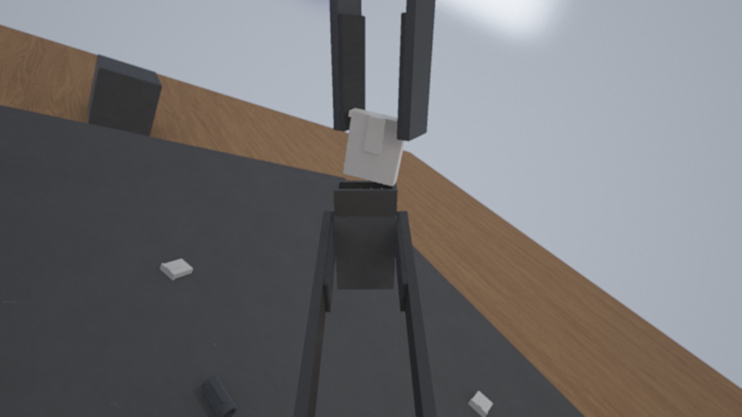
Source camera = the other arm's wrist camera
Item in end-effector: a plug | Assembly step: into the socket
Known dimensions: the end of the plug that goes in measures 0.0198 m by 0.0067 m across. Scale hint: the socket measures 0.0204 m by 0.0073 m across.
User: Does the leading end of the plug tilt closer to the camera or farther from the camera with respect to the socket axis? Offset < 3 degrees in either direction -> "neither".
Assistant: neither

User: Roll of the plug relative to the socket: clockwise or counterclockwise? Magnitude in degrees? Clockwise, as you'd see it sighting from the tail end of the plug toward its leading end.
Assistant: Clockwise, 15 degrees

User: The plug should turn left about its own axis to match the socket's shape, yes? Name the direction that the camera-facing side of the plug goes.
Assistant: No

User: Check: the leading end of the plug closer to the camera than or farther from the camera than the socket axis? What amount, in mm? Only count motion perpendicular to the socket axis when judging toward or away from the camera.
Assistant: Farther, 0.9 mm

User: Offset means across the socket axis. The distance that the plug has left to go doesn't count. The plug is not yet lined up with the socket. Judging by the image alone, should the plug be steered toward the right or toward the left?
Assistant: Toward the left

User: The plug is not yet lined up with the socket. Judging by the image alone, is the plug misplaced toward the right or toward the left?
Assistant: Toward the right

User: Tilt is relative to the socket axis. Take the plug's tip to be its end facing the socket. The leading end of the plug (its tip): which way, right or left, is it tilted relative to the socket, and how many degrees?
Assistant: Left, 9°

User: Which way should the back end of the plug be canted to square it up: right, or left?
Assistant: It should be canted left.

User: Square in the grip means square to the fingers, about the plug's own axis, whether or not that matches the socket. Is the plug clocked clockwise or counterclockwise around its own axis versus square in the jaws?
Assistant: Counterclockwise
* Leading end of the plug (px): (369, 177)
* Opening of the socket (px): (365, 185)
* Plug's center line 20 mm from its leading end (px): (378, 126)
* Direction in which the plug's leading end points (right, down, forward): [-0.17, 0.90, 0.40]
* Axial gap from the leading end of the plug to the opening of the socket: 2.8 mm
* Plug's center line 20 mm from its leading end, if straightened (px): (370, 125)
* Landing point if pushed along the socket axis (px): (369, 184)
